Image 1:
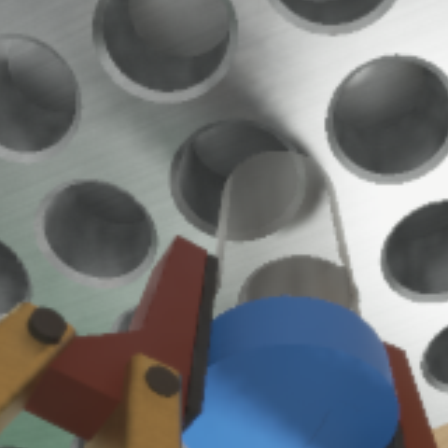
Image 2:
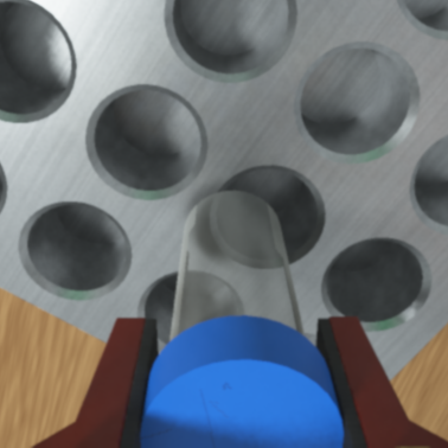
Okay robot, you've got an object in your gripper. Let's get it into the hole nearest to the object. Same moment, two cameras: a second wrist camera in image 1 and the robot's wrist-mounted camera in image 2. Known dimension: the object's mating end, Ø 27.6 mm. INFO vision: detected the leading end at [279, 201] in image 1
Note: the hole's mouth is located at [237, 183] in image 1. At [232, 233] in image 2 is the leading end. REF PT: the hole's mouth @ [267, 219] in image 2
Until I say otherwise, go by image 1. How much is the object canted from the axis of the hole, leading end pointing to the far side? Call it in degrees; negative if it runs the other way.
0
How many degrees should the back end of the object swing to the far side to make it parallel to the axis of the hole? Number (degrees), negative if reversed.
0
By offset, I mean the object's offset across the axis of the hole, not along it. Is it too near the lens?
No
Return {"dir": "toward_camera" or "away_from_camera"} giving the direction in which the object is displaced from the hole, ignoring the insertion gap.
{"dir": "away_from_camera"}
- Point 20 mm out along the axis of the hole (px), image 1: [233, 224]
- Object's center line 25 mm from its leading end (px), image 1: [281, 258]
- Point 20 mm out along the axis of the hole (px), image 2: [273, 254]
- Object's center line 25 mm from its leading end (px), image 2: [234, 282]
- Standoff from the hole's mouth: 3 mm
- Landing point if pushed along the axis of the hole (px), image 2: [232, 227]
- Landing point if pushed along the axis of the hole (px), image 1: [278, 194]
